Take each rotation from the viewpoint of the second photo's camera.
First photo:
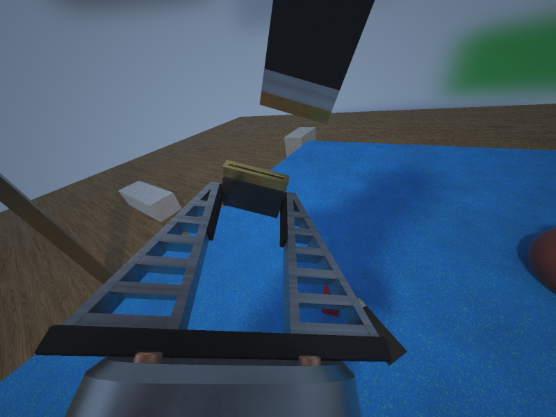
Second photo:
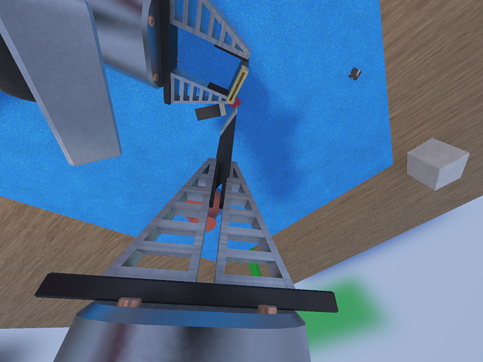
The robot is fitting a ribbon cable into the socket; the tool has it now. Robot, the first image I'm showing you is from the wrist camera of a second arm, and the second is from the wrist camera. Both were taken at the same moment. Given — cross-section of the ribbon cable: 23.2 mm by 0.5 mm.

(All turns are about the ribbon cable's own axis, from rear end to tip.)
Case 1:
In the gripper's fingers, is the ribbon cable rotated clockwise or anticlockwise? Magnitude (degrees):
Clockwise, 22 deg

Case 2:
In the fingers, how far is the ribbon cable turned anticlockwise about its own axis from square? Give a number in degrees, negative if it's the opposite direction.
-22
